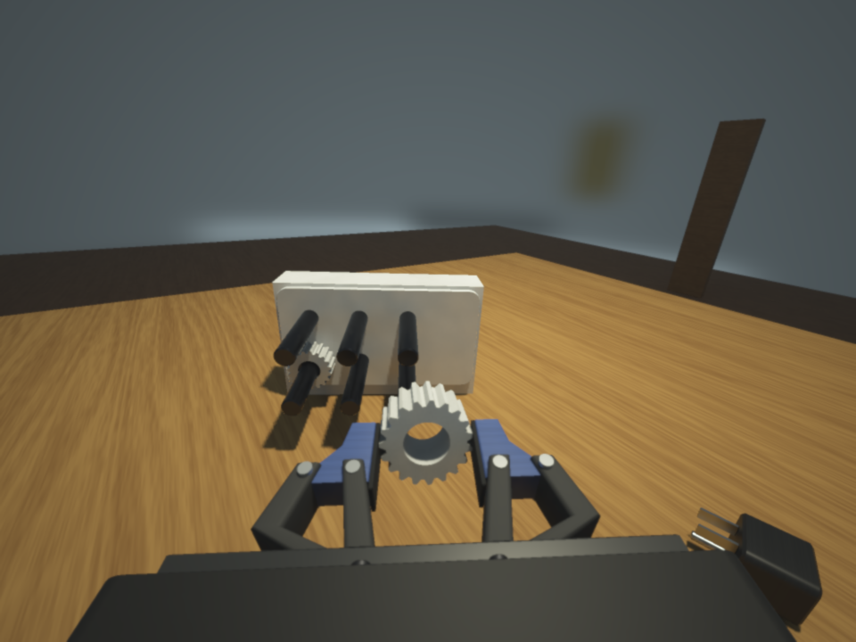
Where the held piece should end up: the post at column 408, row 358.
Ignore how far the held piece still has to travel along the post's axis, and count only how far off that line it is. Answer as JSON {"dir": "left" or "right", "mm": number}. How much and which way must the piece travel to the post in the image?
{"dir": "left", "mm": 6.3}
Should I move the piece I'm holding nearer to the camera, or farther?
I should move it farther.
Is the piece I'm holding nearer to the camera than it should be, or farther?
It's nearer than it should be.
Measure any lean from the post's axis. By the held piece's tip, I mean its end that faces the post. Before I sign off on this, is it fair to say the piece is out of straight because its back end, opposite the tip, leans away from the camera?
No
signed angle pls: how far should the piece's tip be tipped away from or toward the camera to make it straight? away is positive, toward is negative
-10°
